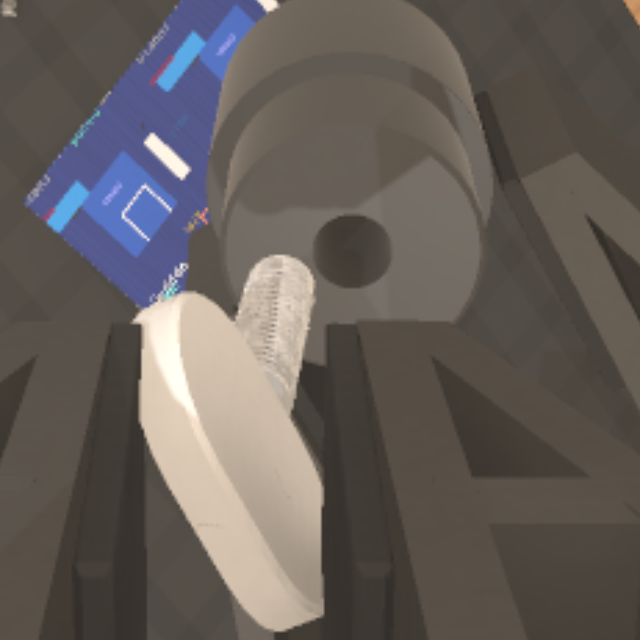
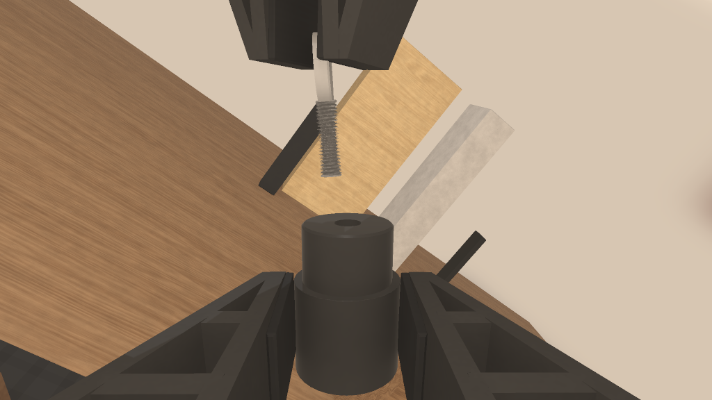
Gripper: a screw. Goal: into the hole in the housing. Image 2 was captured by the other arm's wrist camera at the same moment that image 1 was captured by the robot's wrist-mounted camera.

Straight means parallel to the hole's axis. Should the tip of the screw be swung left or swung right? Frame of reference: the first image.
It should be swung left.
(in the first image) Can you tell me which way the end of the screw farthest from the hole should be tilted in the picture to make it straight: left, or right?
Right
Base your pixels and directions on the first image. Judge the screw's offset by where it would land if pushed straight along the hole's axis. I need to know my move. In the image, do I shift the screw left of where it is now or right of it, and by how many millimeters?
Right of it, 4 mm
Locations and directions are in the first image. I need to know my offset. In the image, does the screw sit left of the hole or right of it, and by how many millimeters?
Left of it, 4 mm
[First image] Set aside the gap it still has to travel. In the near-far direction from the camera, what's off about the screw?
It's too near the camera.
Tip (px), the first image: (281, 285)
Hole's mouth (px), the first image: (352, 251)
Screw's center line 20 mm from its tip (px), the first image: (235, 471)
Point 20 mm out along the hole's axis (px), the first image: (360, 415)
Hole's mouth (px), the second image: (347, 222)
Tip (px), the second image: (331, 176)
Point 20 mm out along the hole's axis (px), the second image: (348, 108)
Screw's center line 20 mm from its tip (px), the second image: (323, 62)
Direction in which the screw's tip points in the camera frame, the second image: [0.06, 0.99, 0.15]
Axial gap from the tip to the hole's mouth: 0.8 cm
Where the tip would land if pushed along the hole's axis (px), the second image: (331, 218)
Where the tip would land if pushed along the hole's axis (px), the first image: (284, 230)
